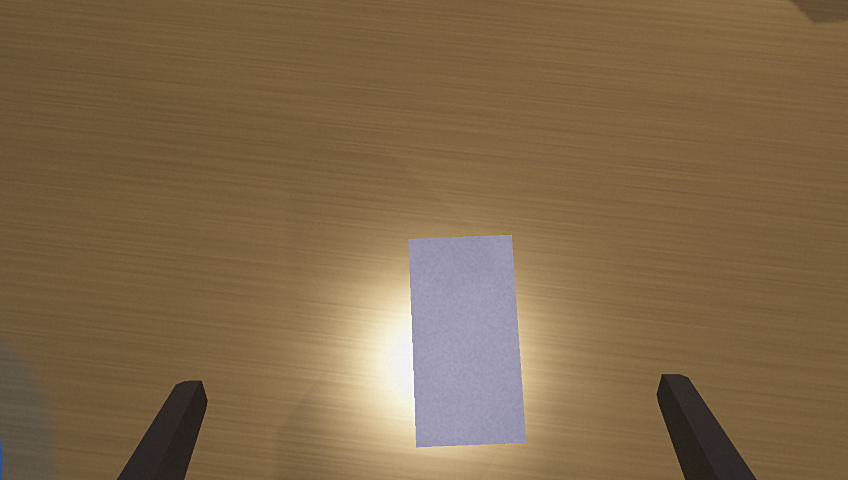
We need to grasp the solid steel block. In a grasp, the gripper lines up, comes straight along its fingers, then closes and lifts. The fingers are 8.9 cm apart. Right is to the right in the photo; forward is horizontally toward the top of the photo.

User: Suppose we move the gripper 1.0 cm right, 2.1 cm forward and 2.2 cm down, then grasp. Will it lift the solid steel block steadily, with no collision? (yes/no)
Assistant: no

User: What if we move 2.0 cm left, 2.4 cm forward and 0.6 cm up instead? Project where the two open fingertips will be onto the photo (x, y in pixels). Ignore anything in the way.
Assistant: (101, 265) and (558, 258)

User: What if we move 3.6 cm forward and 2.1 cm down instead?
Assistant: (246, 234) and (616, 228)

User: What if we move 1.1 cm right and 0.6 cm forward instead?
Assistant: (260, 360) and (711, 353)
